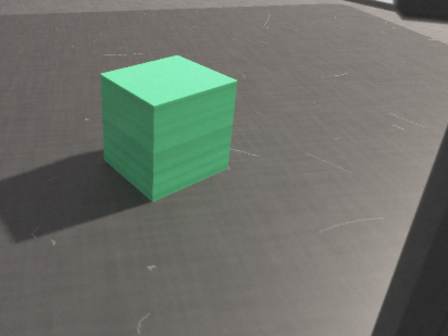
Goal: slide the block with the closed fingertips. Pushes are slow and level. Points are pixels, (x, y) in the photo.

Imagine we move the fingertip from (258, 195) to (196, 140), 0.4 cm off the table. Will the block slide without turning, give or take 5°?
No.
